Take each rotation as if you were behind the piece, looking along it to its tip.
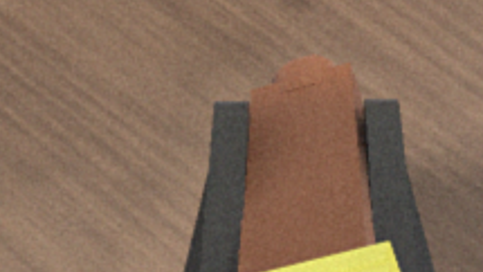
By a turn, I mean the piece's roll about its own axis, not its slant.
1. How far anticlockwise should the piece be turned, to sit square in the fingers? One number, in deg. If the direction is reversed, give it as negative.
-16
